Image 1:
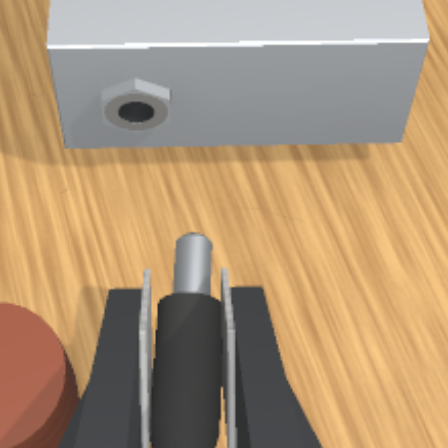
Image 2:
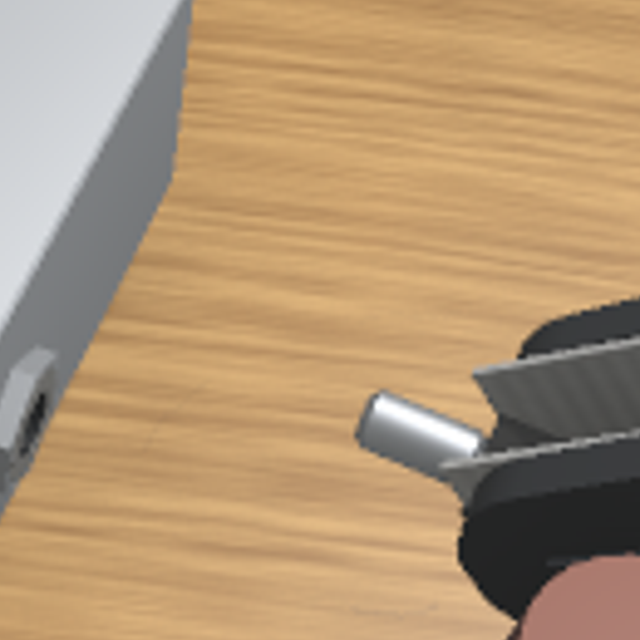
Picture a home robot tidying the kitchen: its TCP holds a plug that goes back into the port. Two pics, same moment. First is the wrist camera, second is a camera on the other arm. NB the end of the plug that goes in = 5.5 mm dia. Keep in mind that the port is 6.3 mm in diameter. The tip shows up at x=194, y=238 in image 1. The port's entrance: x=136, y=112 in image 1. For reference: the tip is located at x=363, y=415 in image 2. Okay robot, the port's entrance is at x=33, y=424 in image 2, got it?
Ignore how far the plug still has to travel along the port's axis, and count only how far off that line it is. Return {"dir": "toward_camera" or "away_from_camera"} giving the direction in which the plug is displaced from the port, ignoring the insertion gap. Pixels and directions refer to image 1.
{"dir": "toward_camera"}

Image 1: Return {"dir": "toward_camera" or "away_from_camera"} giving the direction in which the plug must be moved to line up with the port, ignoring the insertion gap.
{"dir": "away_from_camera"}

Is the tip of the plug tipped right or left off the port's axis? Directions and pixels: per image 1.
right

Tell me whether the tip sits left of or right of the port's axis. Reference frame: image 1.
right

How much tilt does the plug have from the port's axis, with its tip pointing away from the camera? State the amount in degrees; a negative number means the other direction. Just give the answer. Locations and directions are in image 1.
-0.3
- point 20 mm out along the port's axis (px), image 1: x=134, y=214
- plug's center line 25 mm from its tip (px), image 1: x=185, y=402
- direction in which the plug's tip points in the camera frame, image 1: [0.06, -0.79, 0.61]
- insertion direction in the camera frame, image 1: [-0.01, -0.79, 0.62]
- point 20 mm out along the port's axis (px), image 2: x=247, y=499
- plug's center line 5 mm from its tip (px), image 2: x=416, y=437
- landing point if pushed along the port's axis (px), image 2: x=74, y=316
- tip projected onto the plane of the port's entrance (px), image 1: x=190, y=94

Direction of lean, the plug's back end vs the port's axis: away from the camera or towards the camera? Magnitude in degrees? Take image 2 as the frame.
towards, 2.1°

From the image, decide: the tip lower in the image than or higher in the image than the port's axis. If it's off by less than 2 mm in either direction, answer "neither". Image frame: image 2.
higher

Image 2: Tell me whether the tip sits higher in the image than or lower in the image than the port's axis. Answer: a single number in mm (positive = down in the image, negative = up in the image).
-10.2
